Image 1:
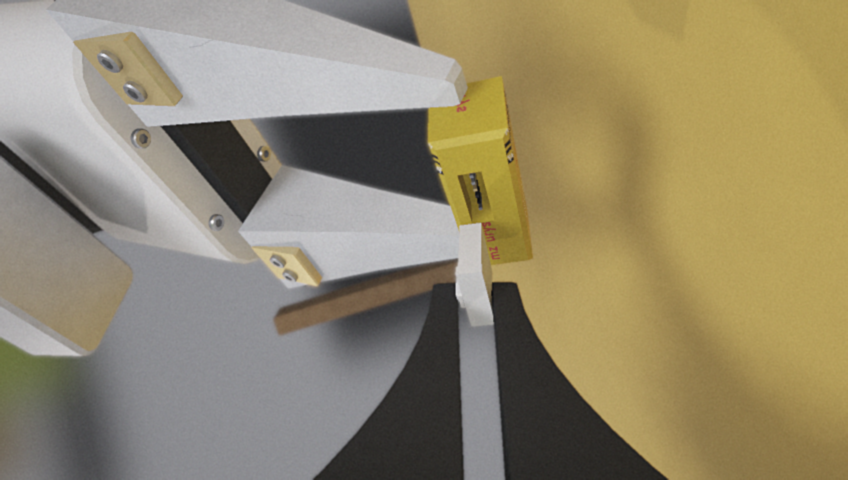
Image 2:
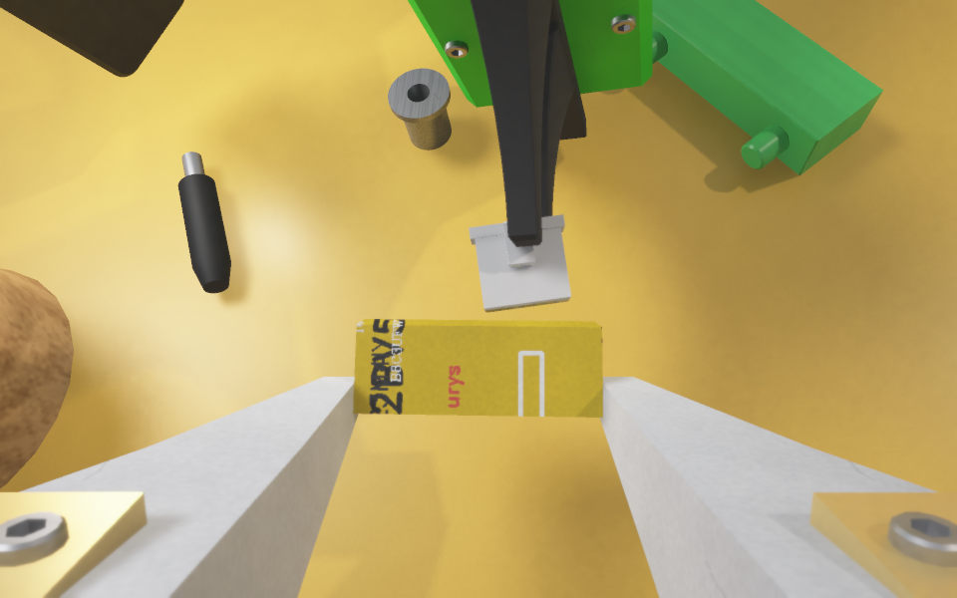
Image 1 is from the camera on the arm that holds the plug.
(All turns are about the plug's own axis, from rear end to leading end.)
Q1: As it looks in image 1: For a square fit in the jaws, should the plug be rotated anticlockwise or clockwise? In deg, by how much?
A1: 11.0° clockwise
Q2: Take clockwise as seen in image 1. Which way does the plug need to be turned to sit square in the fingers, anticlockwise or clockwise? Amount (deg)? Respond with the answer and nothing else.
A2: 11.0° clockwise
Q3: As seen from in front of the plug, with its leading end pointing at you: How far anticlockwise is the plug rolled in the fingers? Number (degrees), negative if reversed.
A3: -11.0
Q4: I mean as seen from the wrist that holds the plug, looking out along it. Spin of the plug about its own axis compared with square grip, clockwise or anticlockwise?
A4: anticlockwise
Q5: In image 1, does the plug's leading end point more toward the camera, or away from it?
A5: away
